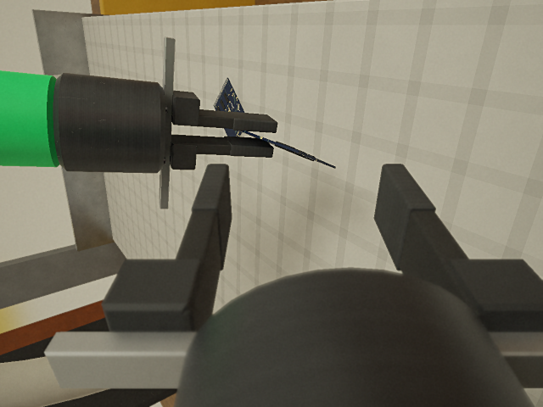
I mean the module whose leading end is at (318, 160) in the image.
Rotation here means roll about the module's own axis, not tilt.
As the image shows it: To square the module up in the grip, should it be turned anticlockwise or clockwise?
Anticlockwise
